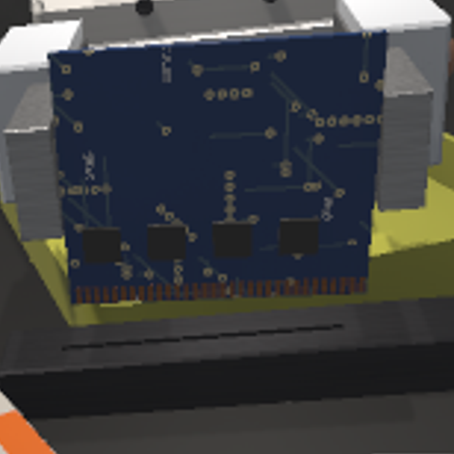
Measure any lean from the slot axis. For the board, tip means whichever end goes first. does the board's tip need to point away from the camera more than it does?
no

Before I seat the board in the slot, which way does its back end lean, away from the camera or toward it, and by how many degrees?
Toward the camera, by 2 degrees.

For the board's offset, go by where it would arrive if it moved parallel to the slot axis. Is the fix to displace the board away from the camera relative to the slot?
Yes

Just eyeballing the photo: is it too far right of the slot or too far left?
It's too far right.

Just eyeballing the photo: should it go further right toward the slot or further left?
It should go further left.

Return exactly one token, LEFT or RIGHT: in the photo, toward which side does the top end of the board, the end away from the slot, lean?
RIGHT

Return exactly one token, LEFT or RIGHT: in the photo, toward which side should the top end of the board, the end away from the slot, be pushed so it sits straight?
LEFT

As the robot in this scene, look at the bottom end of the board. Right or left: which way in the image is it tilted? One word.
left
